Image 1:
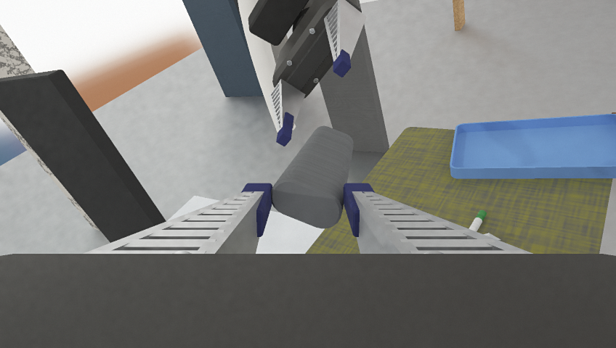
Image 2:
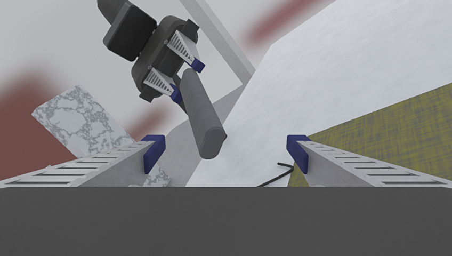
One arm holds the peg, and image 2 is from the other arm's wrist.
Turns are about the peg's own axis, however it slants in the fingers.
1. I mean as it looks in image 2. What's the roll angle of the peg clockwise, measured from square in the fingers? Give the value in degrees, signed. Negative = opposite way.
-20
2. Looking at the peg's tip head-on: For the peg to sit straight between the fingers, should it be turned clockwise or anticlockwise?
clockwise
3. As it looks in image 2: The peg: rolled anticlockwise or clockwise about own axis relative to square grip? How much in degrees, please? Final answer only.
anticlockwise, 20°
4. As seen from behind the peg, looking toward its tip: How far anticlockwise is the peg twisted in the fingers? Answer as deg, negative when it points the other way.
-20
